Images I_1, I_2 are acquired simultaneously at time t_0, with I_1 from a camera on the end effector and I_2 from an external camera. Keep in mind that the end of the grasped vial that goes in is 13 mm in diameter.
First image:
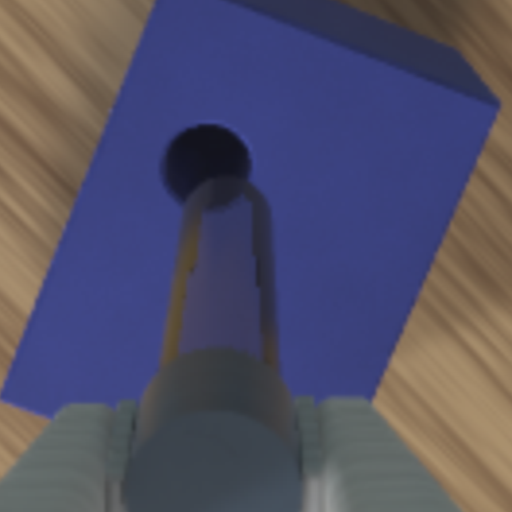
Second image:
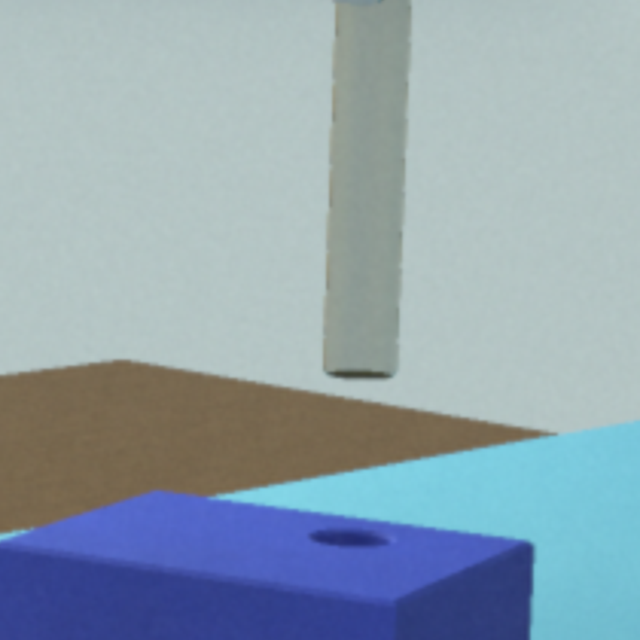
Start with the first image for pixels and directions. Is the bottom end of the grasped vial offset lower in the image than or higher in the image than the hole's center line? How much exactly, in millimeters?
0.4 mm higher
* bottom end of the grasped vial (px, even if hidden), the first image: (227, 218)
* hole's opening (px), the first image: (207, 167)
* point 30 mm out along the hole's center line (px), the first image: (204, 222)
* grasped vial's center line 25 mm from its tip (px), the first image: (224, 277)
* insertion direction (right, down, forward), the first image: [-0.02, -0.15, 0.99]
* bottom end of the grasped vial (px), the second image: (359, 375)
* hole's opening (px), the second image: (352, 537)
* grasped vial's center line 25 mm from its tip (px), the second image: (365, 233)
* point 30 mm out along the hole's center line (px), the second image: (358, 372)
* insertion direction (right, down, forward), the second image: [-0.02, 0.98, 0.18]
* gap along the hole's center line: 30.0 mm
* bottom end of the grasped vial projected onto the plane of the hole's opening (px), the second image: (353, 541)
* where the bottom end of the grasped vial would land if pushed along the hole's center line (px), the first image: (228, 164)

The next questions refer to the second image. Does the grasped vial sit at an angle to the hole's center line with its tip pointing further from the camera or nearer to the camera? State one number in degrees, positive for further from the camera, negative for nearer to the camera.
-0.5

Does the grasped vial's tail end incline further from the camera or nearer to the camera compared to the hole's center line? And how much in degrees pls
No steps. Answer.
0.5 degrees further

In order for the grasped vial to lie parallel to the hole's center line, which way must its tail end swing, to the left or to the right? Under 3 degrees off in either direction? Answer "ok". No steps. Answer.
ok
